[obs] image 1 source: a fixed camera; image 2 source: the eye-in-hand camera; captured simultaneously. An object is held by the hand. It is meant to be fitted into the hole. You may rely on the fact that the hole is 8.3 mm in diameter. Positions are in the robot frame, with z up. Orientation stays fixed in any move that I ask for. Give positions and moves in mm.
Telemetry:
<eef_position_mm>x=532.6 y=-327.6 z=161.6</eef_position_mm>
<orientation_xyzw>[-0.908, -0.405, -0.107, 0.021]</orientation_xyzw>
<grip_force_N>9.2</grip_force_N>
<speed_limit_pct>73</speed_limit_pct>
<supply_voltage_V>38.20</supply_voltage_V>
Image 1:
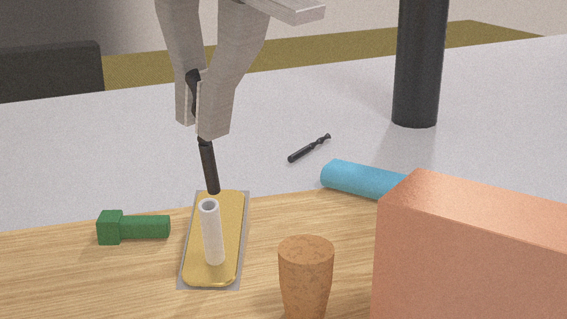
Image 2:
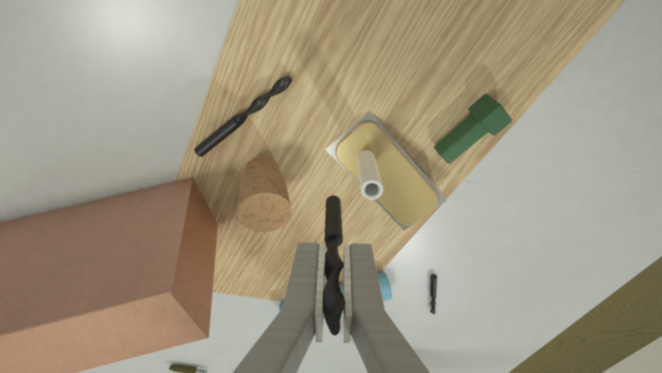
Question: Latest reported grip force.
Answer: 9.2 N
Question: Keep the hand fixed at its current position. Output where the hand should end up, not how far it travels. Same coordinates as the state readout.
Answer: x=532.6 y=-327.6 z=161.6
